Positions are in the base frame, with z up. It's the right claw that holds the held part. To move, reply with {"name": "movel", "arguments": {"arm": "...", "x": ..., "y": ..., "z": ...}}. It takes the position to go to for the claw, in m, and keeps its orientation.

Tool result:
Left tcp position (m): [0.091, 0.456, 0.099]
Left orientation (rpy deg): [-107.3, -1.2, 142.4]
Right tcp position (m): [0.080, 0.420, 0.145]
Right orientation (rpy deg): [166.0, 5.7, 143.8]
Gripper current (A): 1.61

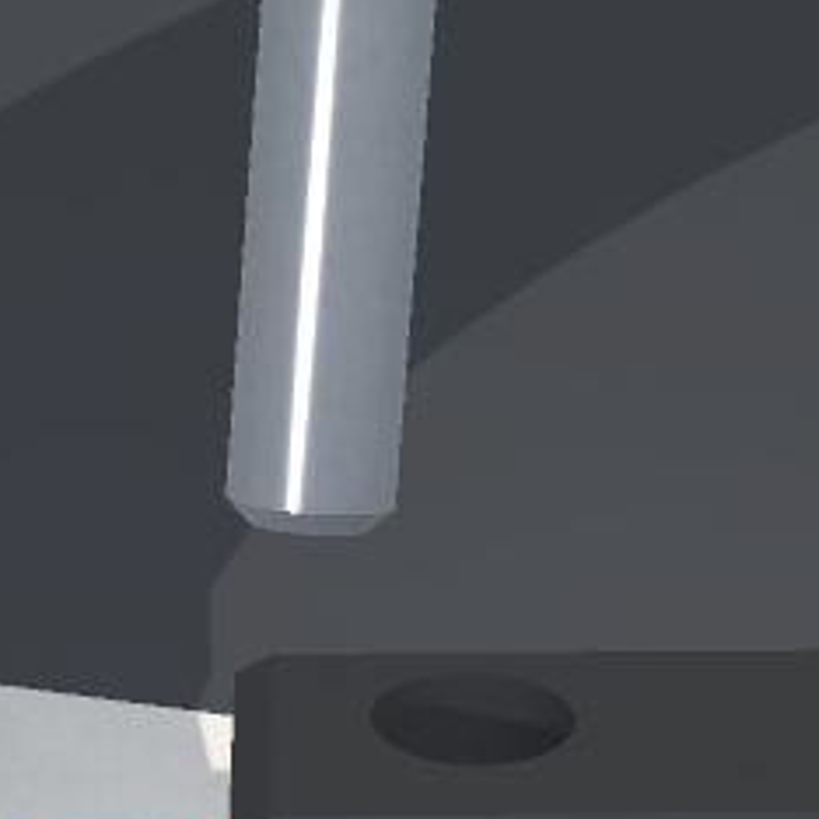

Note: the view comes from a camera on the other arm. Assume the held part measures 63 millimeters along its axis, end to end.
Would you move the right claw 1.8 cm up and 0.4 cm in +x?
{"name": "movel", "arguments": {"arm": "right", "x": 0.084, "y": 0.420, "z": 0.163}}
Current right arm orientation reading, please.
[166.0, 5.7, 143.8]
